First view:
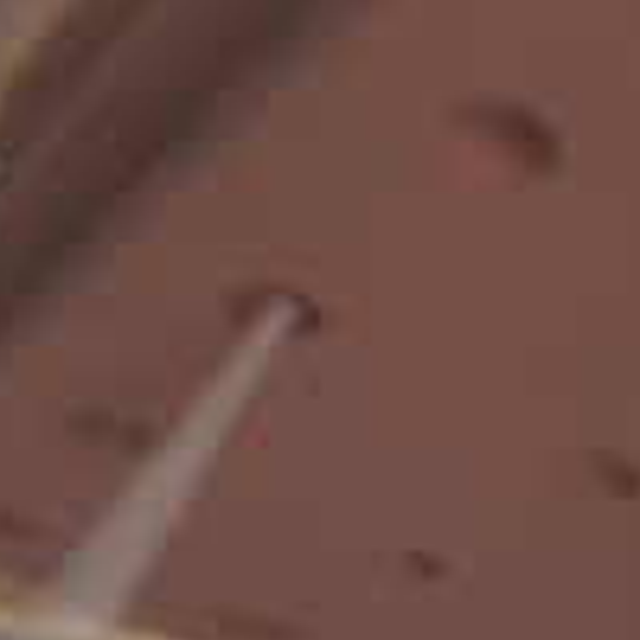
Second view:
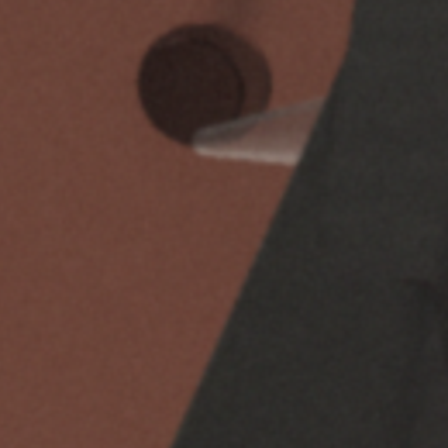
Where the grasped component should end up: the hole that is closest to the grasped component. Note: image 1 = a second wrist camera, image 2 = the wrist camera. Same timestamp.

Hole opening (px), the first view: (273, 312)
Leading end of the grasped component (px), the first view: (285, 305)
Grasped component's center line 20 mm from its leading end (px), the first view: (170, 474)
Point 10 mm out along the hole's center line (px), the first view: (251, 408)
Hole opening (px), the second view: (205, 83)
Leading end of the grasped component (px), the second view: (204, 142)
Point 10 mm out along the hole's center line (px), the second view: (212, 79)
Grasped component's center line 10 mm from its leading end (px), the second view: (258, 137)
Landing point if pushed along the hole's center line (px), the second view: (203, 142)
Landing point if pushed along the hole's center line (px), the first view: (288, 291)

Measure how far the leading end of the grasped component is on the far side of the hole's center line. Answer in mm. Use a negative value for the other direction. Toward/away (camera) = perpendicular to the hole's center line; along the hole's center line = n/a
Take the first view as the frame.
-4

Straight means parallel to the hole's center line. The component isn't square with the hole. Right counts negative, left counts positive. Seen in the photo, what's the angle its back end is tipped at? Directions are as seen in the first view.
18°
